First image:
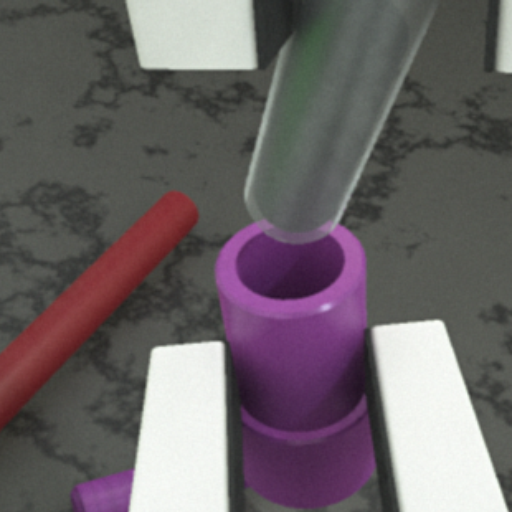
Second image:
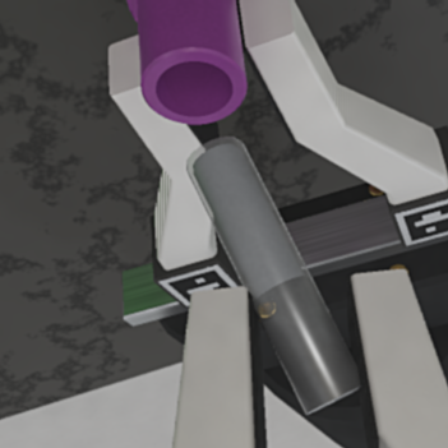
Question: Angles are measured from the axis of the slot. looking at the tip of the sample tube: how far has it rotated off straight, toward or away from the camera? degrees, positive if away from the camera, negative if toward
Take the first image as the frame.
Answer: +20°
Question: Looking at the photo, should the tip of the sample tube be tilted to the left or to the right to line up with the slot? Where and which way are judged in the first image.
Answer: To the right.
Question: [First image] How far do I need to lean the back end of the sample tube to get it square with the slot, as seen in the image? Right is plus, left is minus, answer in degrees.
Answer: -14°
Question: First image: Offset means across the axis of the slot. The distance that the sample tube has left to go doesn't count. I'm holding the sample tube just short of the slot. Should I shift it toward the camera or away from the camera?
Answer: I should shift it away from the camera.
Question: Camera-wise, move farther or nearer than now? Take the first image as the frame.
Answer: Farther
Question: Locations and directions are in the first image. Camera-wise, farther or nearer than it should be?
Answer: Nearer
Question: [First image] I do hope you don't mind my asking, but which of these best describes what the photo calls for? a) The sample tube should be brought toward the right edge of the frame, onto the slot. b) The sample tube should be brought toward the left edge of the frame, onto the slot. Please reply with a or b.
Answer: b
